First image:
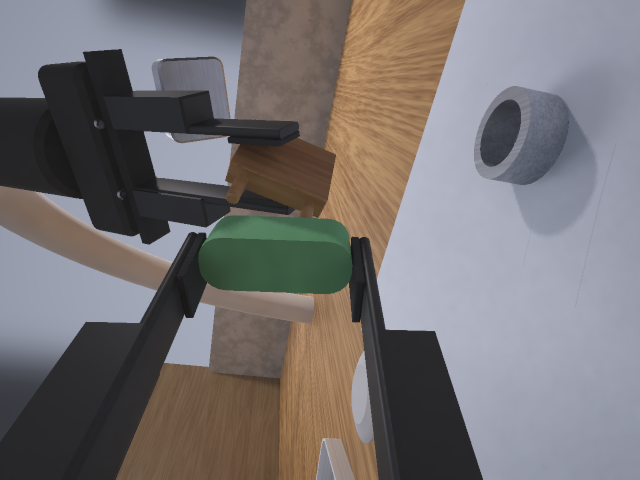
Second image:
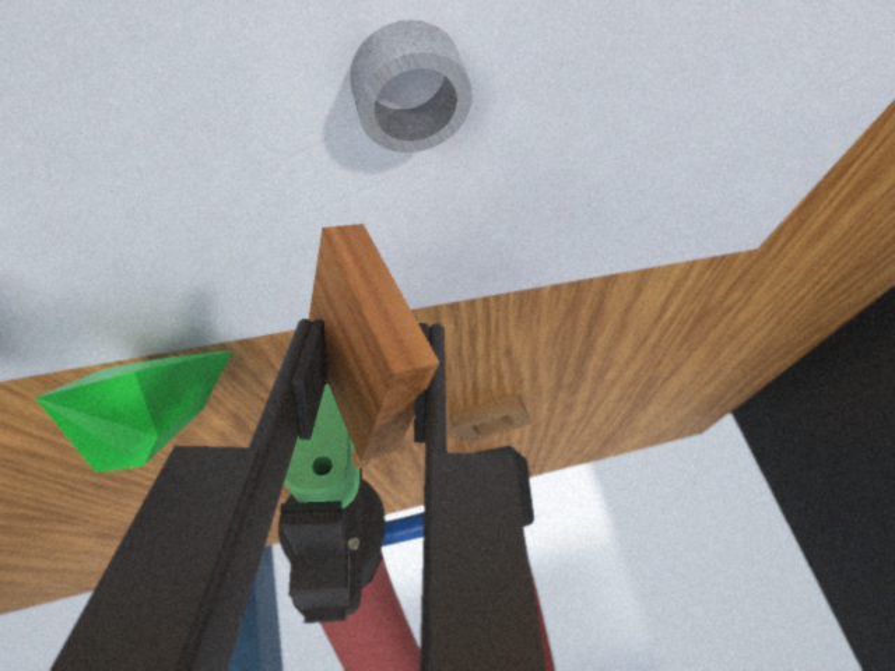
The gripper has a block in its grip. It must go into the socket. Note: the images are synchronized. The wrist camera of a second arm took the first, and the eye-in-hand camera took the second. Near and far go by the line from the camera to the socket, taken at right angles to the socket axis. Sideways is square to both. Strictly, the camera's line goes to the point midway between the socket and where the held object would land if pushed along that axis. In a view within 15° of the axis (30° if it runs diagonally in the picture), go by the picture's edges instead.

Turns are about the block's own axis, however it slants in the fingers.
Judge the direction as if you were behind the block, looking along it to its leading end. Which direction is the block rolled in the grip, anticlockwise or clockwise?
anticlockwise
